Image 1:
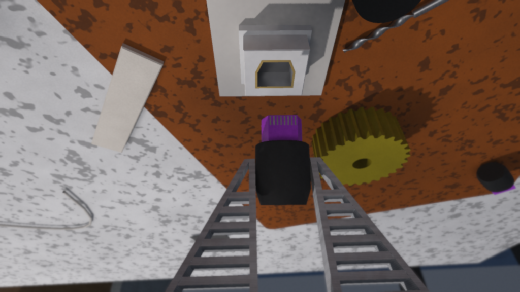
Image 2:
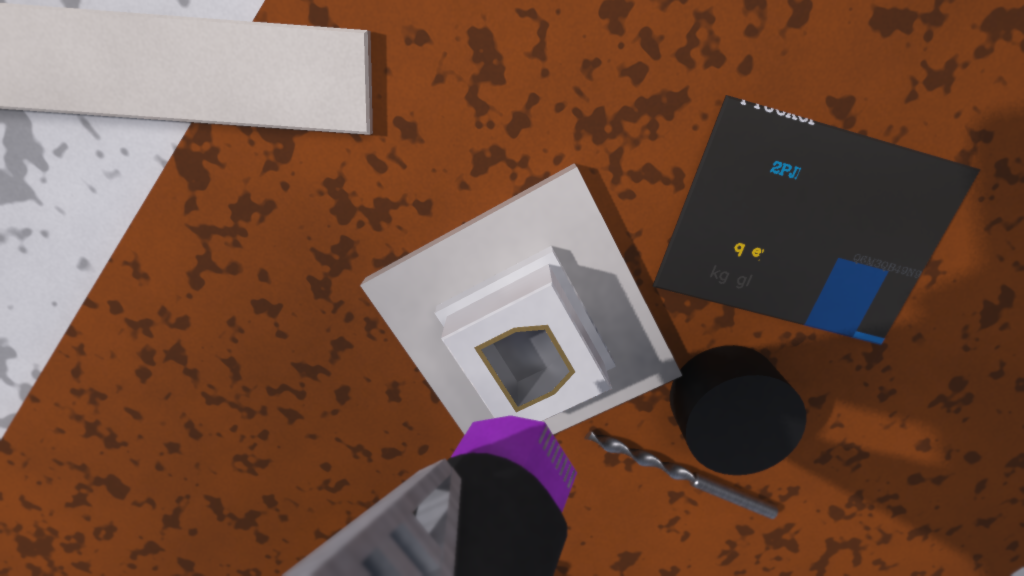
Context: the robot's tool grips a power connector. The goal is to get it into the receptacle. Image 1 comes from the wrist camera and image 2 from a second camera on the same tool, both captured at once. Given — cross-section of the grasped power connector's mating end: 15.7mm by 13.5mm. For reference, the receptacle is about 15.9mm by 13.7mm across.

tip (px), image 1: (281, 120)
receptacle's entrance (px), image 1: (275, 74)
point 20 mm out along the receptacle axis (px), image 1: (278, 106)
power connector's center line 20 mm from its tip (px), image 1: (282, 169)
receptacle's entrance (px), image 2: (528, 364)
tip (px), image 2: (527, 450)
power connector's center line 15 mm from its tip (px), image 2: (491, 526)
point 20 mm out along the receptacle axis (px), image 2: (531, 421)
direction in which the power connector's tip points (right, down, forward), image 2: [0.38, -0.51, 0.77]
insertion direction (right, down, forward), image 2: [0.00, -0.37, 0.93]
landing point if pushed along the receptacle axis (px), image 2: (524, 371)
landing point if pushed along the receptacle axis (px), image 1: (276, 77)
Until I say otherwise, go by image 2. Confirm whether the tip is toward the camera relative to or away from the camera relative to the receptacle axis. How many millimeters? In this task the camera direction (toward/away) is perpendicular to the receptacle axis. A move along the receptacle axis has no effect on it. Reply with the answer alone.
1.4 mm away
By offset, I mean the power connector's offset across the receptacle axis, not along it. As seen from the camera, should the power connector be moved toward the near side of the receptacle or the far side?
near
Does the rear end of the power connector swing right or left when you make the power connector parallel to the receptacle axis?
right
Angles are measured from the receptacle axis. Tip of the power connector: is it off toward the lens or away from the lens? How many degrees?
Toward the lens, 11°
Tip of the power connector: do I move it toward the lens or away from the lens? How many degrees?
Away from the lens, 11°
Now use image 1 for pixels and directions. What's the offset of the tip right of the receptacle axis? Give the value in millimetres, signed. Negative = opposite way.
+0.7
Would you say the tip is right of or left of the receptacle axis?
right
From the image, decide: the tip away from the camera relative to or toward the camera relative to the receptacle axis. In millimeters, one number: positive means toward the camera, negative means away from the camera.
-1.5
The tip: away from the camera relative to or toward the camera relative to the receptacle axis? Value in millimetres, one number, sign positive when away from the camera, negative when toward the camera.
+1.5
